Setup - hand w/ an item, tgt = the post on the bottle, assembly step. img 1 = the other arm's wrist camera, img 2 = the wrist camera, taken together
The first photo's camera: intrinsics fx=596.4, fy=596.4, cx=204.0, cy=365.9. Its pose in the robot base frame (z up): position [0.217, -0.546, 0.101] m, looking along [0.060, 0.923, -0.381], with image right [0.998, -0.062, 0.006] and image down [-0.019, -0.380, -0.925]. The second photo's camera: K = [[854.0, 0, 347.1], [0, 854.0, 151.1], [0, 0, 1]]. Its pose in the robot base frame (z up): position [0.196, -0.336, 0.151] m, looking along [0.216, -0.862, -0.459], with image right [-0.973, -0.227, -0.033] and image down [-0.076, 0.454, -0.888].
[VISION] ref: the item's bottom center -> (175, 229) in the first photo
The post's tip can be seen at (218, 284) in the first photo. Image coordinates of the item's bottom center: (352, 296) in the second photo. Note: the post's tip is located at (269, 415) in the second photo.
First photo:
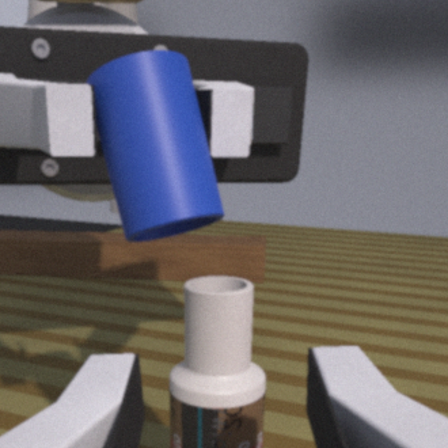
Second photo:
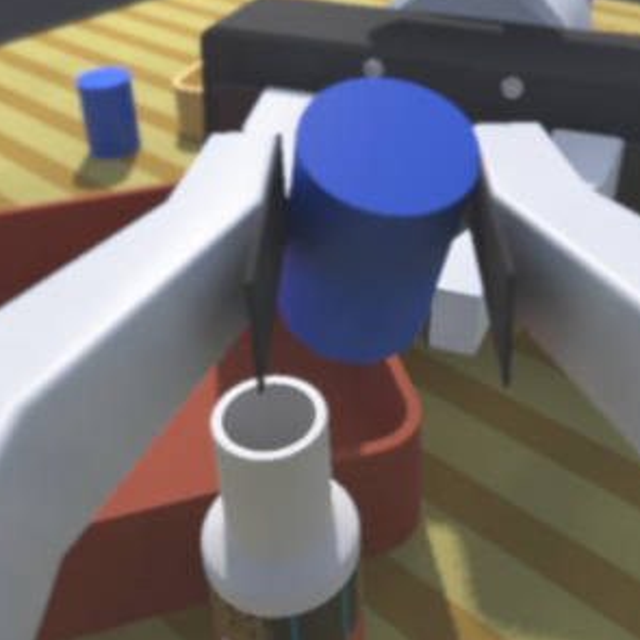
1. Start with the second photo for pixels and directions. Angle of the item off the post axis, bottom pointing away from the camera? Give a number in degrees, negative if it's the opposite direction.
20
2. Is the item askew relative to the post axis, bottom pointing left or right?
left
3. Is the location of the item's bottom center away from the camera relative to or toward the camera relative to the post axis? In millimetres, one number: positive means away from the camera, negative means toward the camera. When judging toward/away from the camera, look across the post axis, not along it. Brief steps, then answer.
The second photo: bottom at (352, 296), post at (269, 415)
The first photo: bottom at (175, 229), post at (218, 284)
Let g be the gap along the axis, d the offset away from the second photo's camera, and s the offset to the right in the second photo
s ≈ 12.2 mm
In the second photo it looks 13.7 mm out along the axis: 0.72 g + 0.69 d - 0.05 s = 13.7
In the first photo it looks 10.7 mm out along the axis: 0.97 g - 0.23 d - 0.1 s = 10.7
Solving: g = 13.8 mm, d = 6.3 mm
So: 6.3
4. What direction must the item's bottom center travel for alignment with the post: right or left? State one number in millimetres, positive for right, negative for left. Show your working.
Bottom at (352, 296), post at (269, 415)
Gap along the axis ≈ 13.8 mm
Pushed straight on, it lands at (355, 375)
Its miss has a component of 89.1 px right
Scale that way ≈ 7.28 px/mm
Offset = 89.1 / 7.28 = 12.2 mm
So: -12.2
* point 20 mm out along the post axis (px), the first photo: (220, 191)
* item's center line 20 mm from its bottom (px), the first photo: (150, 128)
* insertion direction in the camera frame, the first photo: [-0.01, 0.92, 0.38]
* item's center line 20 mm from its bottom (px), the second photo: (375, 201)
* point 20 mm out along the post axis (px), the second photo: (256, 294)
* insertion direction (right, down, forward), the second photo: [0.03, 0.89, 0.46]
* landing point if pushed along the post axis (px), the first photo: (176, 296)
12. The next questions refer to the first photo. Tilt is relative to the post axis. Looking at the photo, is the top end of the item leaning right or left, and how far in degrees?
Left, 14°
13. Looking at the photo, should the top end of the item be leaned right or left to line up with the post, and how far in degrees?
Right, 14°
